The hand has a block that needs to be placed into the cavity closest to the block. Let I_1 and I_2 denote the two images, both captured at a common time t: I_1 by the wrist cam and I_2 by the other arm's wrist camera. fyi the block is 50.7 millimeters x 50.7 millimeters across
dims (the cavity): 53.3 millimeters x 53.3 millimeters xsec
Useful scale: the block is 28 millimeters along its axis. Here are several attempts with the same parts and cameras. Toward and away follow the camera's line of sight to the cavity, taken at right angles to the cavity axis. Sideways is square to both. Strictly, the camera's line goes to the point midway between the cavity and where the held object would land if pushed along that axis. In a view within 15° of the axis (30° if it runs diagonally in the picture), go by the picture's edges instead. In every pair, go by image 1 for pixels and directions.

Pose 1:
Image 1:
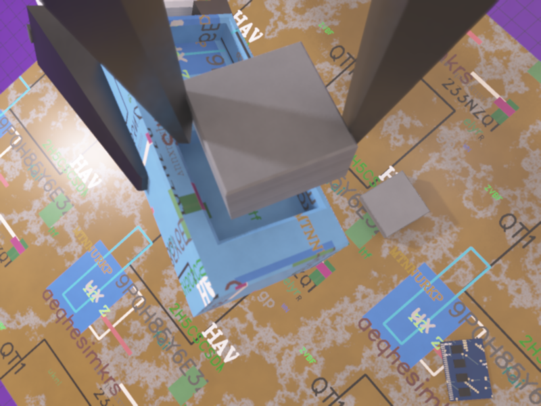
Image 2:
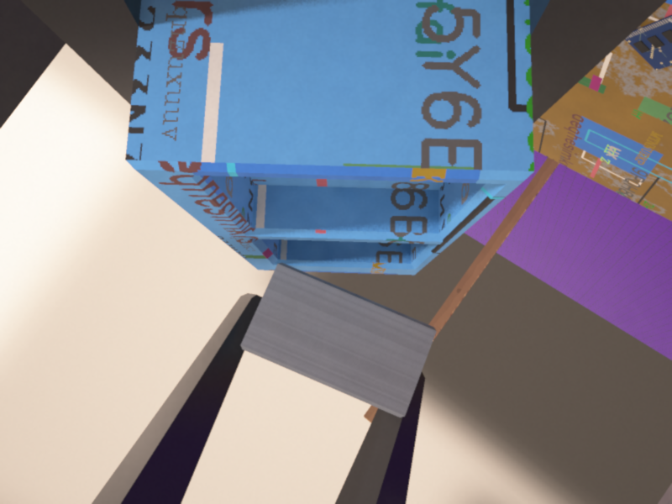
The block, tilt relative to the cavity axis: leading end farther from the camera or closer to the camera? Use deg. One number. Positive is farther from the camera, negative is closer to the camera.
15
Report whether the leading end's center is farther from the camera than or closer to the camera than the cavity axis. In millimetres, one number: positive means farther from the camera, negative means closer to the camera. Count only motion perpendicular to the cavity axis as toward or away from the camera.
3.1
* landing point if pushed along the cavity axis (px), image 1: [253, 165]

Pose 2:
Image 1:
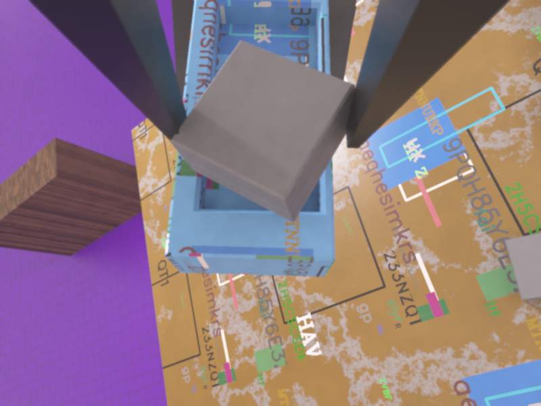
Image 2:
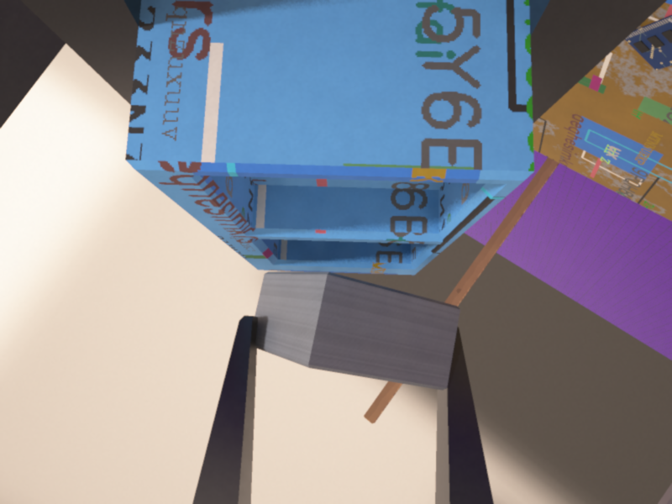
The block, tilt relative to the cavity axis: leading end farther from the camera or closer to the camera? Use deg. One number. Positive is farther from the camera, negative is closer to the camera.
0
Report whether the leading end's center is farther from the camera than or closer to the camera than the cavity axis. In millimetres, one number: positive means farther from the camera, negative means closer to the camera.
-2.2
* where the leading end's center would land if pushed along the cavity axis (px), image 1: [272, 158]

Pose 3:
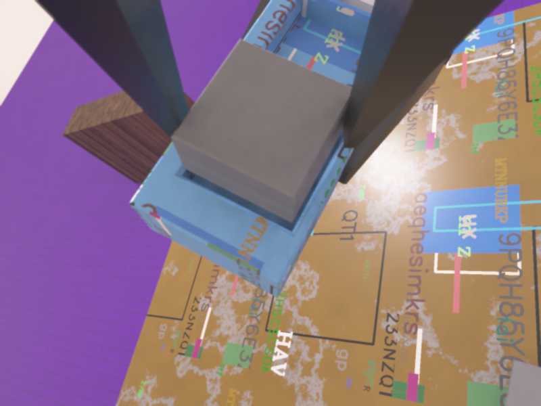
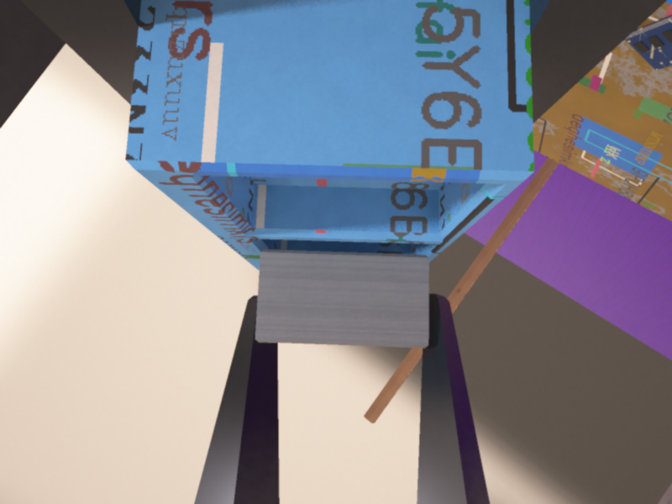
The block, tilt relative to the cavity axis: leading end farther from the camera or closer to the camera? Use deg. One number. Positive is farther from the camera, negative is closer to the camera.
0
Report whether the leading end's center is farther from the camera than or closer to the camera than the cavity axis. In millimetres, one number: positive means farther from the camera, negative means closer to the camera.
0.3
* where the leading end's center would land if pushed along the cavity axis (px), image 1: [266, 150]

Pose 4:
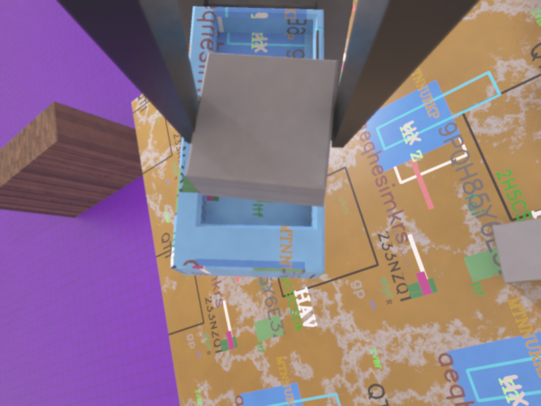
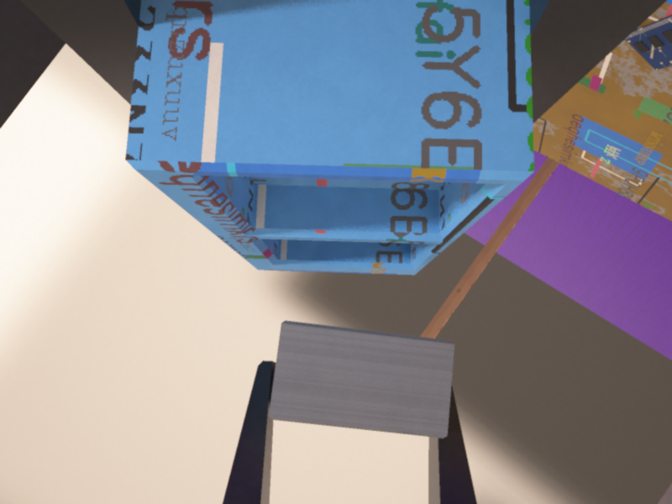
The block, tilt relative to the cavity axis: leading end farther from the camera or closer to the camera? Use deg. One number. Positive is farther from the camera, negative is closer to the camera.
0
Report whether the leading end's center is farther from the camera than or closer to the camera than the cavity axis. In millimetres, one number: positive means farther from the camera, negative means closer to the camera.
2.8
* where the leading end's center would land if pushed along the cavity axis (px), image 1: [269, 164]

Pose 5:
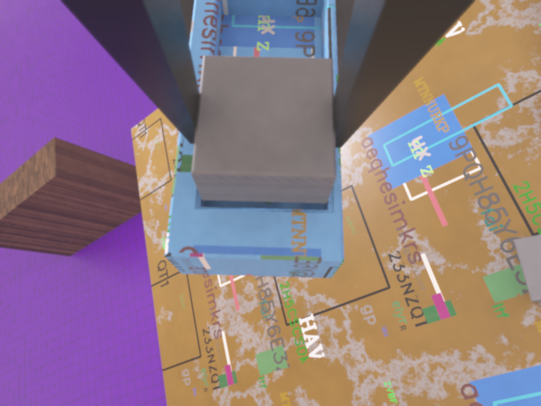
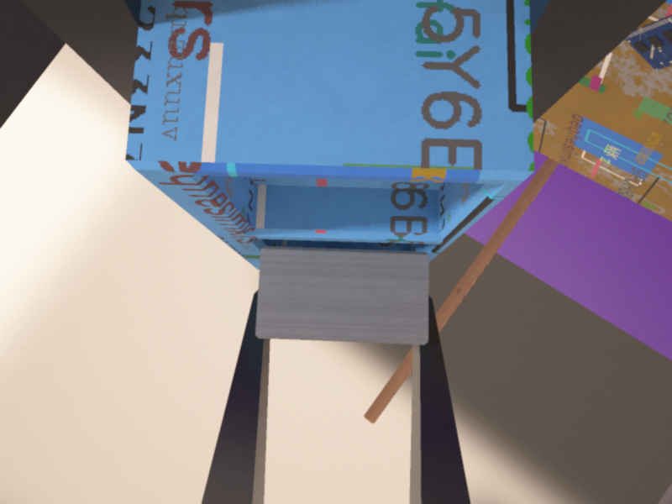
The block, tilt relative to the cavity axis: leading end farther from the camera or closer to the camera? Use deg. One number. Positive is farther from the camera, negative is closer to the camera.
0
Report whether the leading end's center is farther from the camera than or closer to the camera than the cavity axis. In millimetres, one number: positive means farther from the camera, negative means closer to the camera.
0.0
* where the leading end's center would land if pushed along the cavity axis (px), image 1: [266, 148]

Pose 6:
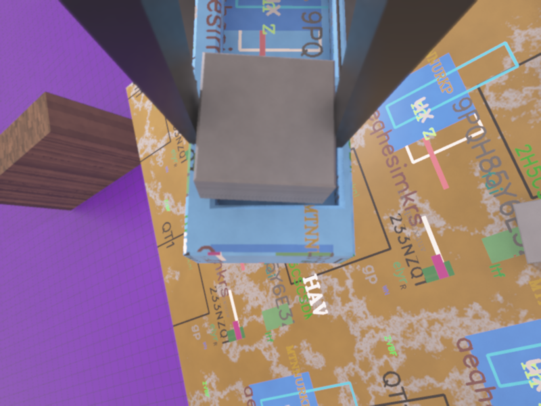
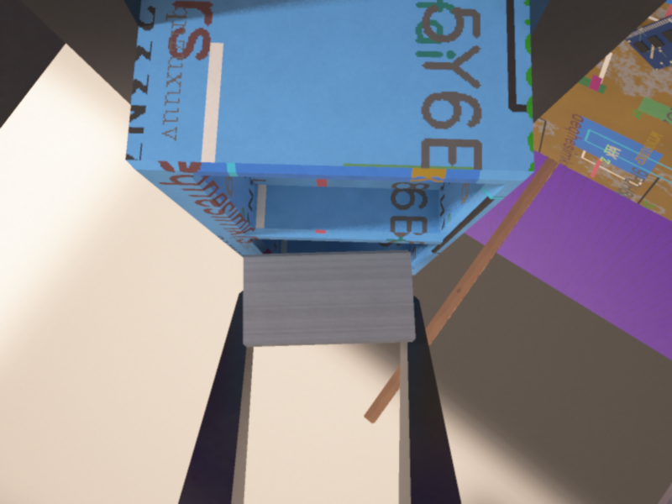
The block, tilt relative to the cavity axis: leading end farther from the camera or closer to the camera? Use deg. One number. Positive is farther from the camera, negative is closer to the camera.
0
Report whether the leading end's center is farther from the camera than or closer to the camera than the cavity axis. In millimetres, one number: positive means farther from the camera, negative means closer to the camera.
-0.8
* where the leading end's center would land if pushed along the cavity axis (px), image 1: [263, 146]
